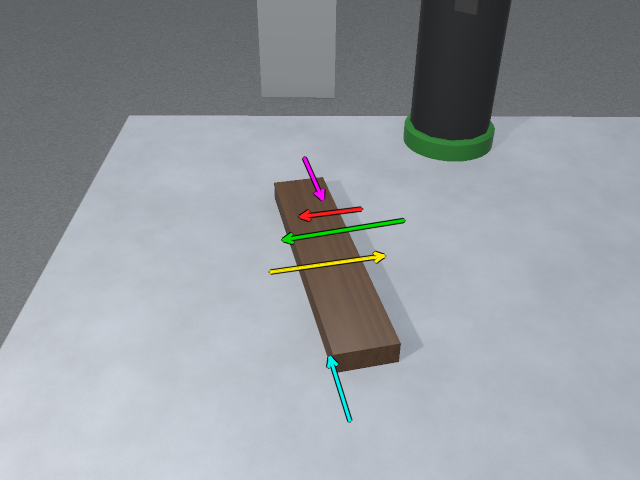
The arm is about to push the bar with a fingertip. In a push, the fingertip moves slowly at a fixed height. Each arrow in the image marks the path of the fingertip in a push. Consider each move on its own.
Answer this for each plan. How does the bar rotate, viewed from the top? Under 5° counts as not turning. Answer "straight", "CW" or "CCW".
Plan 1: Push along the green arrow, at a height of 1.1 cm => CCW
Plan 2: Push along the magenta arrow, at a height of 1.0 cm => straight
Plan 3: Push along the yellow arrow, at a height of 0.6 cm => CCW
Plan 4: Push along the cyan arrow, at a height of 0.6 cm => straight
